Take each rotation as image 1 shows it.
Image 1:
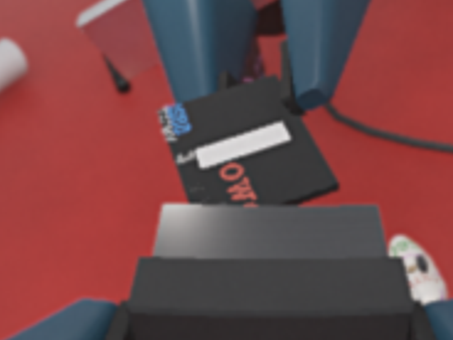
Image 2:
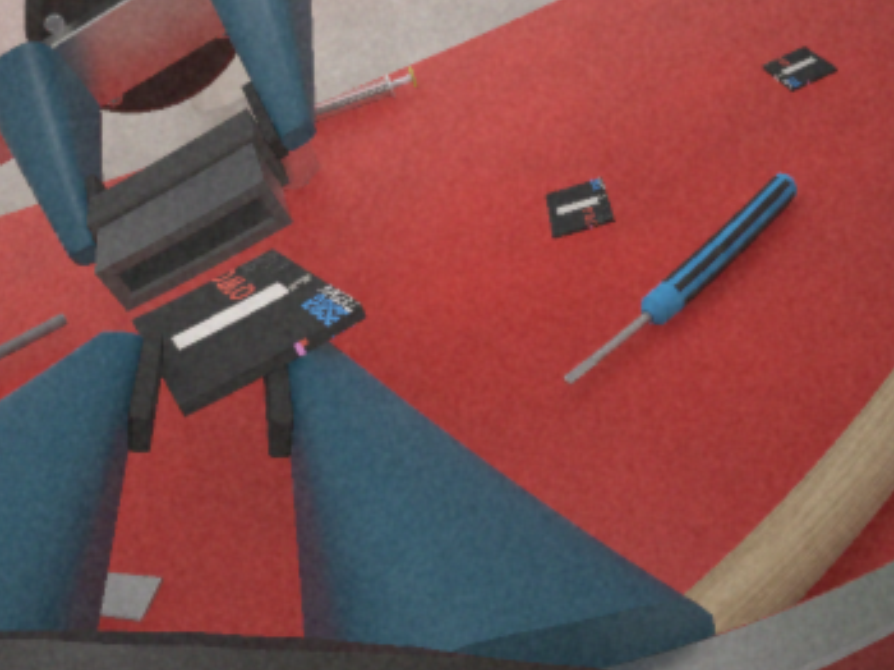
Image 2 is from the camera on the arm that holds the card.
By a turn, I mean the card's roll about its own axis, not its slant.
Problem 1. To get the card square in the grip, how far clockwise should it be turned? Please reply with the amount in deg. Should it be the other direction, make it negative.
-26
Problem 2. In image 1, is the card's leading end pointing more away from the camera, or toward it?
toward
